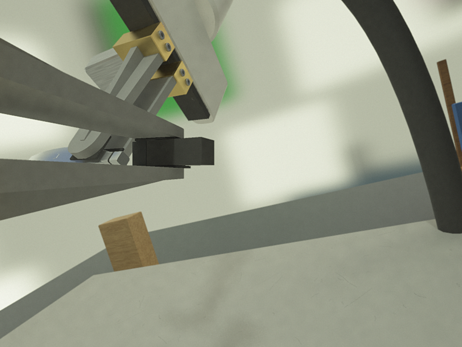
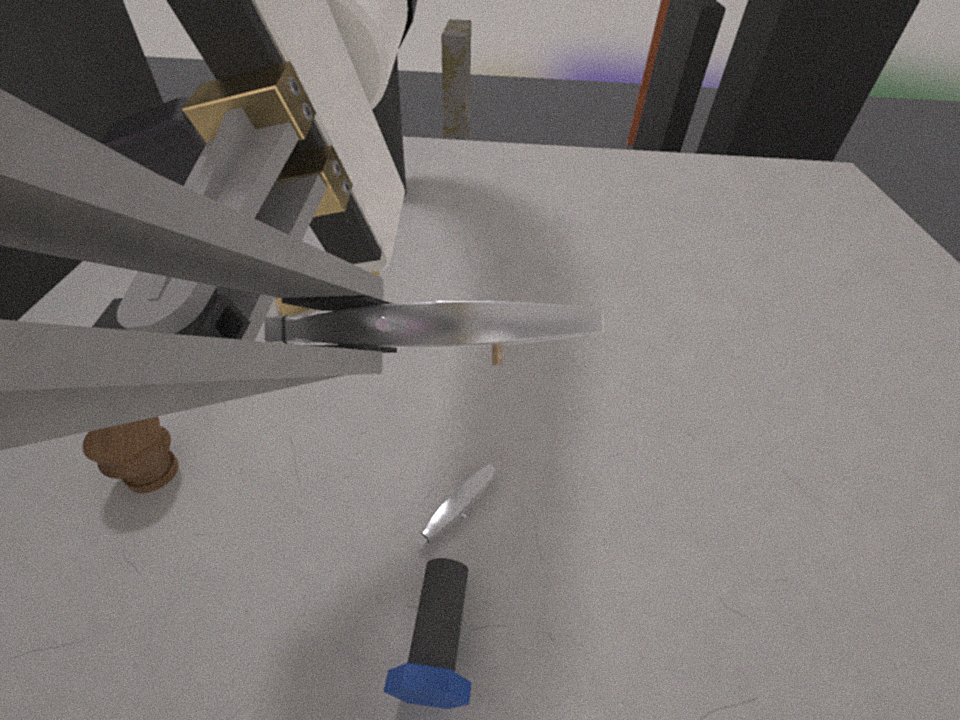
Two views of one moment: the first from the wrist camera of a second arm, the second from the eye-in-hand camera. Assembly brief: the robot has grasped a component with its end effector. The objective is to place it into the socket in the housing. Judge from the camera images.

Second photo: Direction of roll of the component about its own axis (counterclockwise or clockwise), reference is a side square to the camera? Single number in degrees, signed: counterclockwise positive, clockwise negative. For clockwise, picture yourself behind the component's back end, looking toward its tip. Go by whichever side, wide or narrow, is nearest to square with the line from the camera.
-4

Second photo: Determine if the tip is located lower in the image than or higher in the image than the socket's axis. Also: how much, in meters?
lower, 0.0015 m

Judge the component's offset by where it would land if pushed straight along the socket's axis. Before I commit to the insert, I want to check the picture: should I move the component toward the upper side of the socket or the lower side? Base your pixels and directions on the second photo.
Move it toward the upper side in the picture.

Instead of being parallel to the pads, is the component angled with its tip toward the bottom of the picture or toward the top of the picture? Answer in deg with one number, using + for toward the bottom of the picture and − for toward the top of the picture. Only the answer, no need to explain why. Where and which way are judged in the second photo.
1

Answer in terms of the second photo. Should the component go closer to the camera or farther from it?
Closer

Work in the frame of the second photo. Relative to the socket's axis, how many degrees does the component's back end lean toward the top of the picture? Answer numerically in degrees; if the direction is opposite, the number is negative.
1
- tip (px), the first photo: [123, 159]
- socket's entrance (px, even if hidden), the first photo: [140, 154]
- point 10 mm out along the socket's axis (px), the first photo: [125, 155]
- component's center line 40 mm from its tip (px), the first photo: [71, 161]
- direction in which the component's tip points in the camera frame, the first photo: [0.92, 0.00, -0.40]
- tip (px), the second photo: [273, 330]
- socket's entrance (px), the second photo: [230, 325]
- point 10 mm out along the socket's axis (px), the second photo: [263, 324]
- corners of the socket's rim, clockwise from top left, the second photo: [227, 304], [245, 323], [232, 345], [213, 327]
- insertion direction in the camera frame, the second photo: [-0.96, -0.01, 0.29]
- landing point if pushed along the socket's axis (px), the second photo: [235, 331]
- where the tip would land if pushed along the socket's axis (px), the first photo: [140, 159]

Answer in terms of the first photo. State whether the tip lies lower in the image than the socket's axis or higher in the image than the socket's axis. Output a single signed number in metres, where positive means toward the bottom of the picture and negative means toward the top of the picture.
0.0022

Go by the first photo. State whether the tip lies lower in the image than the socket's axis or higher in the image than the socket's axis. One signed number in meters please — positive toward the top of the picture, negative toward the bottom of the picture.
-0.0022
